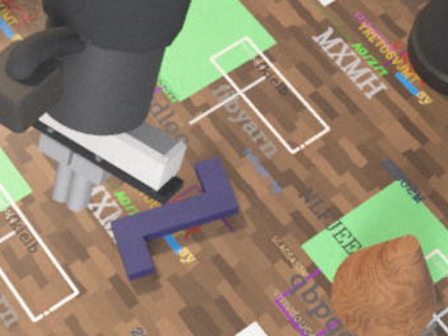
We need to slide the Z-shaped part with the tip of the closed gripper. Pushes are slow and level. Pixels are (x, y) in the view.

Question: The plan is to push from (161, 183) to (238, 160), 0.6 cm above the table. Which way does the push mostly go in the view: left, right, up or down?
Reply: right

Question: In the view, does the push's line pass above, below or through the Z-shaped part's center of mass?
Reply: Above it

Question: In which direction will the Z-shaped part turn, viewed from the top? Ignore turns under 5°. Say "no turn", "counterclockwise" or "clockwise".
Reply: clockwise
